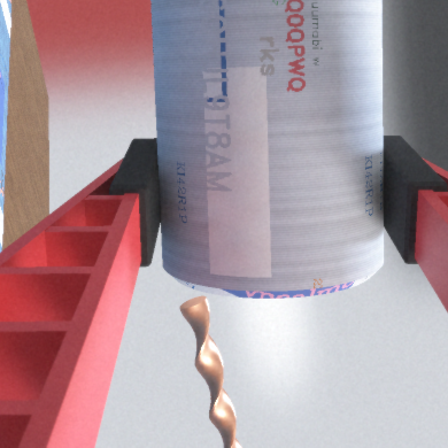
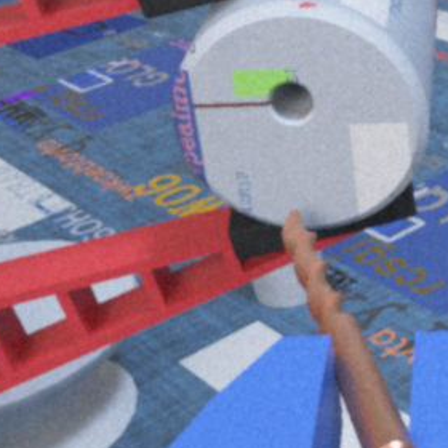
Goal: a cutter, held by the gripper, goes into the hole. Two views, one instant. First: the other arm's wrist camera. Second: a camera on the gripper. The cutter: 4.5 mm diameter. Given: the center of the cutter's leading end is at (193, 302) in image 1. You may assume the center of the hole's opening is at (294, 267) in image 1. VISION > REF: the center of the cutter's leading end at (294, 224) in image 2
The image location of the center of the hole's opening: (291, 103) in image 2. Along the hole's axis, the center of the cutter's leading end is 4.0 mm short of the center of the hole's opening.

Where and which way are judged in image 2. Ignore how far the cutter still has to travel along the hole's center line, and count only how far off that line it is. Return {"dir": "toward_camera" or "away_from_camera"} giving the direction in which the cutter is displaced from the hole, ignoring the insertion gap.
{"dir": "away_from_camera"}
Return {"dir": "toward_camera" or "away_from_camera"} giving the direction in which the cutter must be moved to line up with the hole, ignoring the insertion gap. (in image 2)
{"dir": "toward_camera"}
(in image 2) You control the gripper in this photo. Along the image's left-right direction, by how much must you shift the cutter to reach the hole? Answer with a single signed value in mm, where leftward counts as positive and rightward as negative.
+4 mm
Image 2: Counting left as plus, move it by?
4 mm
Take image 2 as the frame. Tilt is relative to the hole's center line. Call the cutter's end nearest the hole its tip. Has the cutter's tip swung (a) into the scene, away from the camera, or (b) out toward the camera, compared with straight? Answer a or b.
a
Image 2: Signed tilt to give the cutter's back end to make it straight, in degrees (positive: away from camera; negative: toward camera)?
+17°
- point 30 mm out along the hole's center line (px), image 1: (298, 445)
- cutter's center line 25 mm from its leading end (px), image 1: (223, 421)
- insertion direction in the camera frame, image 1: [-0.03, -0.99, -0.13]
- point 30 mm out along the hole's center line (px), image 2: (256, 221)
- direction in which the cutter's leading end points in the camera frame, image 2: [-0.29, -0.27, 0.92]
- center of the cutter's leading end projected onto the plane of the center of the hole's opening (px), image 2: (297, 209)
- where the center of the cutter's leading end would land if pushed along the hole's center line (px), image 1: (192, 277)
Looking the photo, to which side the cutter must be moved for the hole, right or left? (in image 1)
Right
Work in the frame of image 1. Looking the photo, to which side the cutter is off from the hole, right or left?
Left
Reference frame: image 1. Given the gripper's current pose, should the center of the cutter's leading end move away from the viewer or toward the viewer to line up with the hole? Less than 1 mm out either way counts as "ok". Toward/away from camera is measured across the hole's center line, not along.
away
